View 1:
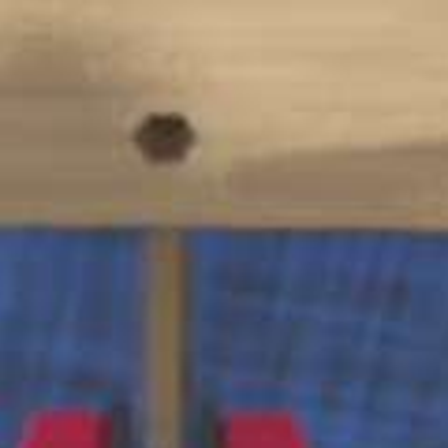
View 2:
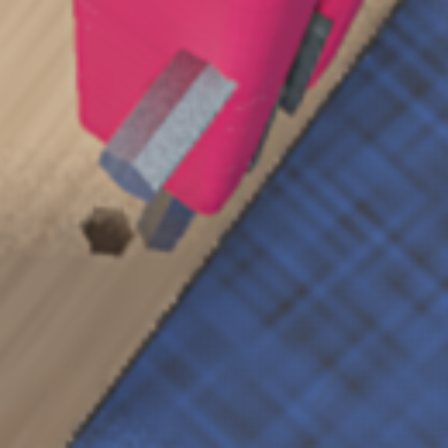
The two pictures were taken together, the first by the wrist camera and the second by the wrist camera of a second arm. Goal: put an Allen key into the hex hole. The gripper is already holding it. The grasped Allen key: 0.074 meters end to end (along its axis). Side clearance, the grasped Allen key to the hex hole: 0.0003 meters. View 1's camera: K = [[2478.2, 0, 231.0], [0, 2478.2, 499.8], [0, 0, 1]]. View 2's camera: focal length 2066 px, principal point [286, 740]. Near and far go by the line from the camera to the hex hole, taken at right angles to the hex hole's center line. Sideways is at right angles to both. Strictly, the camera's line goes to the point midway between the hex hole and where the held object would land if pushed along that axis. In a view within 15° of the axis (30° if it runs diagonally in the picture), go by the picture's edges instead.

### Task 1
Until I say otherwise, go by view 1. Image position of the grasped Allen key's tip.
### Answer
[164, 246]
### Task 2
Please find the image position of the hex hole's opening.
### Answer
[165, 140]
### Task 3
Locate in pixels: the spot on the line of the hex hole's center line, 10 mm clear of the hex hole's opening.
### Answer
[165, 200]
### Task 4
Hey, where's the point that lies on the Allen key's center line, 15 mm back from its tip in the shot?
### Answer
[163, 345]
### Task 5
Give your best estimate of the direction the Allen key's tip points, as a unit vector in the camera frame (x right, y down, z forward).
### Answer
[-0.02, -0.65, 0.76]
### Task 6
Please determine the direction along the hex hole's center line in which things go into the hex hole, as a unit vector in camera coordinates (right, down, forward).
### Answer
[-0.02, -0.65, 0.76]
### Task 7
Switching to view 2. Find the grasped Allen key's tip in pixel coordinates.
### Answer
[160, 230]
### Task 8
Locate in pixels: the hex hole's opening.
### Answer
[108, 230]
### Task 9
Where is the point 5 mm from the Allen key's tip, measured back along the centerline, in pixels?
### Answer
[168, 215]
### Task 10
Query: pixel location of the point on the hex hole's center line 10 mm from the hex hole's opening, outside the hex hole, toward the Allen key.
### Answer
[121, 200]
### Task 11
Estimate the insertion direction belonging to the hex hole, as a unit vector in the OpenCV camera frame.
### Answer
[-0.23, 0.08, 0.97]
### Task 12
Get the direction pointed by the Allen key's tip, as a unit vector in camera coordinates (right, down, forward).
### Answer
[-0.23, 0.08, 0.97]
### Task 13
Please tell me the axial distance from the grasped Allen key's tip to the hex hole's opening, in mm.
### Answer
9.9
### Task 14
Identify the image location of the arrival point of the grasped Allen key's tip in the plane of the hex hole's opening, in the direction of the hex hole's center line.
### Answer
[145, 259]
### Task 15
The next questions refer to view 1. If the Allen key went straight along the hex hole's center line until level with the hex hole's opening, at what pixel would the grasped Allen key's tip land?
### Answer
[164, 186]
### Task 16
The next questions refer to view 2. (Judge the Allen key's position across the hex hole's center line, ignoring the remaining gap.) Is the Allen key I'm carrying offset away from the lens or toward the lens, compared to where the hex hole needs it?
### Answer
It's offset toward the lens.
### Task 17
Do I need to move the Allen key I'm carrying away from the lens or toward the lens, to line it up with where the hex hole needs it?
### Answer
I need to move it away from the lens.
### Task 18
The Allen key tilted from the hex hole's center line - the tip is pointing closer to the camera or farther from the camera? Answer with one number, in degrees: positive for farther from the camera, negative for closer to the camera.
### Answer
0.0
